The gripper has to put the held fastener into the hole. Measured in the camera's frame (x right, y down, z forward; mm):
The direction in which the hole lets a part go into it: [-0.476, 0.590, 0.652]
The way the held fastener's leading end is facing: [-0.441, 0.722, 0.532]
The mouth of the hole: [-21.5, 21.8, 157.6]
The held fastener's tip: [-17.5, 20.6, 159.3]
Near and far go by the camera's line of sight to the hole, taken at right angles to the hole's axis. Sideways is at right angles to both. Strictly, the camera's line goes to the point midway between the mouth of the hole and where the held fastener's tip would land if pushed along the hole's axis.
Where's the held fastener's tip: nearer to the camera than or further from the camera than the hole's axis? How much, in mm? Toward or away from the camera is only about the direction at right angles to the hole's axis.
further, 3.6 mm

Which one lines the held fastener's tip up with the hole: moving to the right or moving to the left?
left

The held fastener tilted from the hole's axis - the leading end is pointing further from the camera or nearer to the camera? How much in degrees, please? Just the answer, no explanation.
nearer, 8°

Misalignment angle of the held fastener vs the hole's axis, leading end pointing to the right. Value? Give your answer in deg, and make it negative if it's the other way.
6
